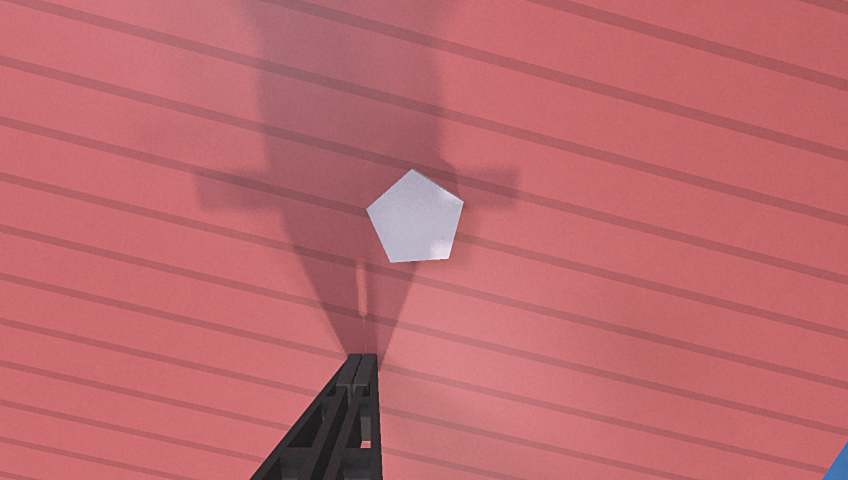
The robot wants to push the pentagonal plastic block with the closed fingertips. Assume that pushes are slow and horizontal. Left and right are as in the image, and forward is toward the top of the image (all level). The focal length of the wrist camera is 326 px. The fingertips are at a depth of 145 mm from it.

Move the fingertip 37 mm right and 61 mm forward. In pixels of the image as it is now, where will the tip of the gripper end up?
(449, 236)

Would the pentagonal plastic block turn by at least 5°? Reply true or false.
true
